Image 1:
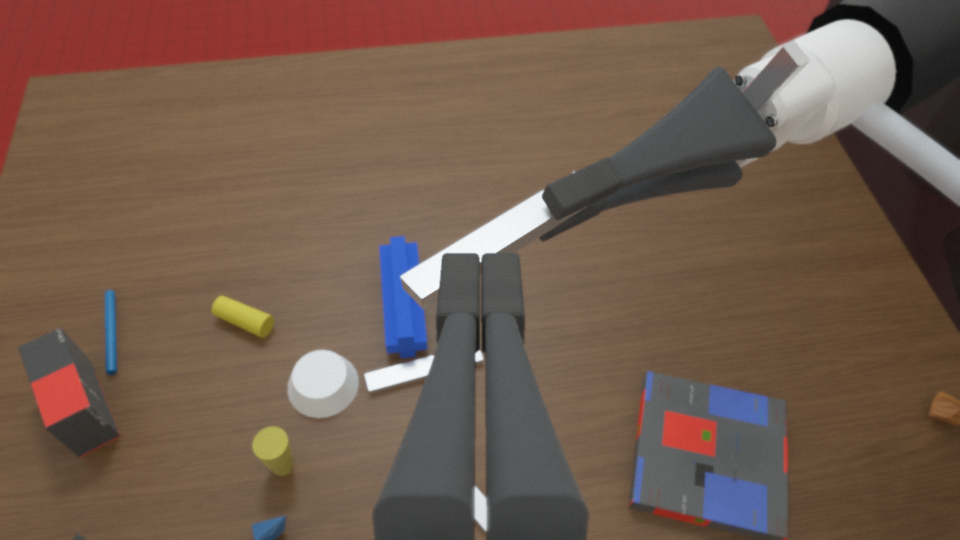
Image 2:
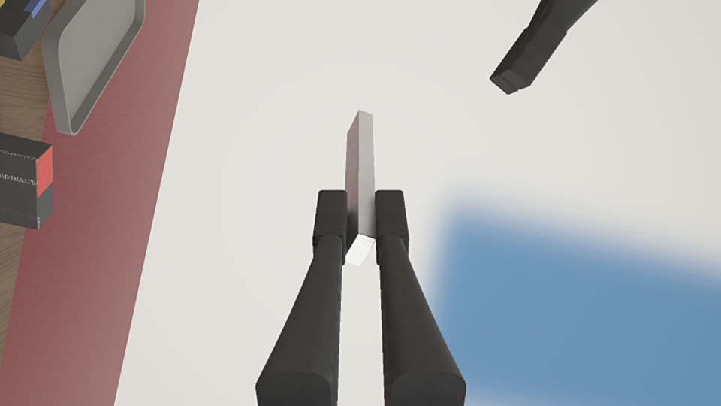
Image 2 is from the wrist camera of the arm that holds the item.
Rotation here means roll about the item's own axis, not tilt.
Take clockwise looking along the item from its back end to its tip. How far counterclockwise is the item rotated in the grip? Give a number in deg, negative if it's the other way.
-24

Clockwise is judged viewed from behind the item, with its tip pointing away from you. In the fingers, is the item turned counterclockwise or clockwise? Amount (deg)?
Clockwise, 24°

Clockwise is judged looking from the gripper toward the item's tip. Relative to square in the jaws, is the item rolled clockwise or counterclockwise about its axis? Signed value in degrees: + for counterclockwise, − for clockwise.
-24
